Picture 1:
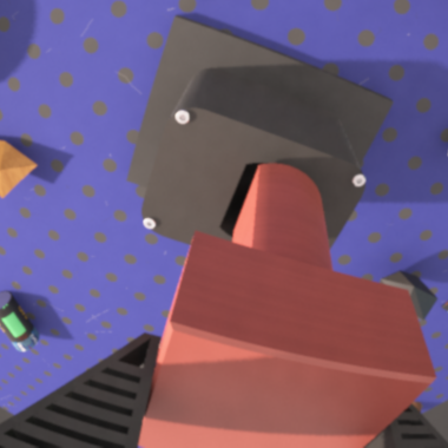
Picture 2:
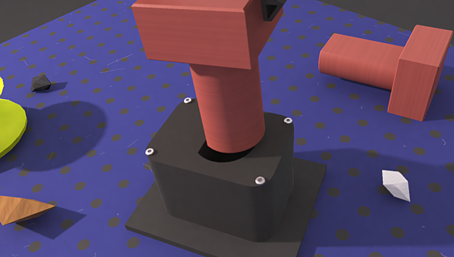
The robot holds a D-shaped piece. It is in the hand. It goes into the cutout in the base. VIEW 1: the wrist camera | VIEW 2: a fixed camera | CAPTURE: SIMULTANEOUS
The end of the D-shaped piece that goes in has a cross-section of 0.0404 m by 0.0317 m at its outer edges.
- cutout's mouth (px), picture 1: (258, 205)
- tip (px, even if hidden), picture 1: (272, 205)
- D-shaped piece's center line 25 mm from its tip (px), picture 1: (271, 241)
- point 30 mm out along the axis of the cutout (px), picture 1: (257, 250)
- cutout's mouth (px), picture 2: (225, 138)
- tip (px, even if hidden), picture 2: (233, 132)
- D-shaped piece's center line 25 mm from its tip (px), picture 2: (228, 101)
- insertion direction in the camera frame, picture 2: [0.10, 0.72, 0.69]
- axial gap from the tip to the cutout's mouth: 3.5 mm
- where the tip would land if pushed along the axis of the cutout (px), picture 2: (234, 136)
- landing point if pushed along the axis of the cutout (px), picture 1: (272, 201)

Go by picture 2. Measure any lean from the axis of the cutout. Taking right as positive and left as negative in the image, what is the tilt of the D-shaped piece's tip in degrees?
2°

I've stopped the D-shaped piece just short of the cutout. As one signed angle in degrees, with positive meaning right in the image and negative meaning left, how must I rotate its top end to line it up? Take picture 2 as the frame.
2°

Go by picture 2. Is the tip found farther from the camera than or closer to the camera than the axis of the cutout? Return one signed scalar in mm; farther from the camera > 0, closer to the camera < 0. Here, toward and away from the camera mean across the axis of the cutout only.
1.5

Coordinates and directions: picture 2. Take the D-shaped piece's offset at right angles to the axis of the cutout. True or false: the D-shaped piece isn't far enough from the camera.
False

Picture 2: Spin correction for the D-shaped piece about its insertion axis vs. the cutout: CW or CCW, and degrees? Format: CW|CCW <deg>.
CW 2

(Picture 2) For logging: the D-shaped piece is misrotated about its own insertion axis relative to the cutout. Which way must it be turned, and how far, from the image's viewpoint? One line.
clockwise 2 degrees

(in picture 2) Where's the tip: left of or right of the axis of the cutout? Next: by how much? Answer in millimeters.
6.1 mm right

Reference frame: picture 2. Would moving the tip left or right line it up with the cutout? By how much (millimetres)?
6.1 mm left

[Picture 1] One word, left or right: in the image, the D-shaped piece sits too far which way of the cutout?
right

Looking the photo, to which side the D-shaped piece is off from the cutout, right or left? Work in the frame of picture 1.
Right

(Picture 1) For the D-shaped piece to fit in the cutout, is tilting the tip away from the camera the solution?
No

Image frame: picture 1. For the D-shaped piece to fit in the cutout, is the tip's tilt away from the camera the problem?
Yes

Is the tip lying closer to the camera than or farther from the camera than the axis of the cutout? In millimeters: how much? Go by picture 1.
2.2 mm closer

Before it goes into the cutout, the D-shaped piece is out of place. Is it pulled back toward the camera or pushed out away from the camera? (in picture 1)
Pulled back
